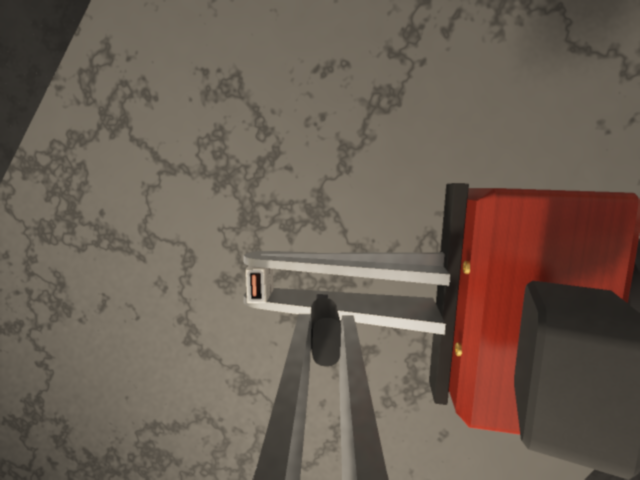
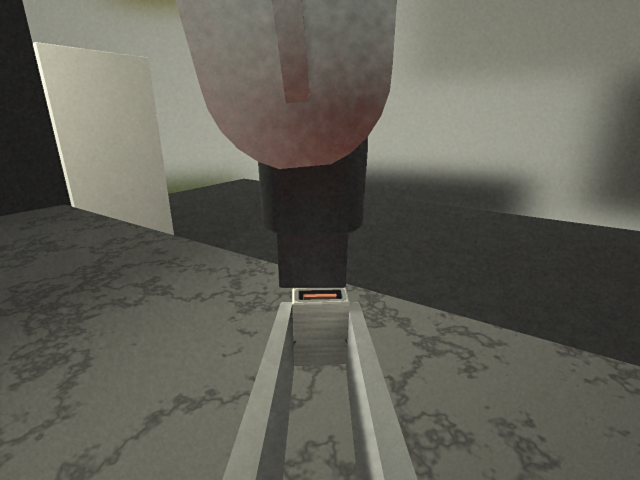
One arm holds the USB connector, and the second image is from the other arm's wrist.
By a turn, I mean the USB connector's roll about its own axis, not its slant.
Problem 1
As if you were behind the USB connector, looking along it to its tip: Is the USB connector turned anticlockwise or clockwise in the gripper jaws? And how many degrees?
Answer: 0 degrees

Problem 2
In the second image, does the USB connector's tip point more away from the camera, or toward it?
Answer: away
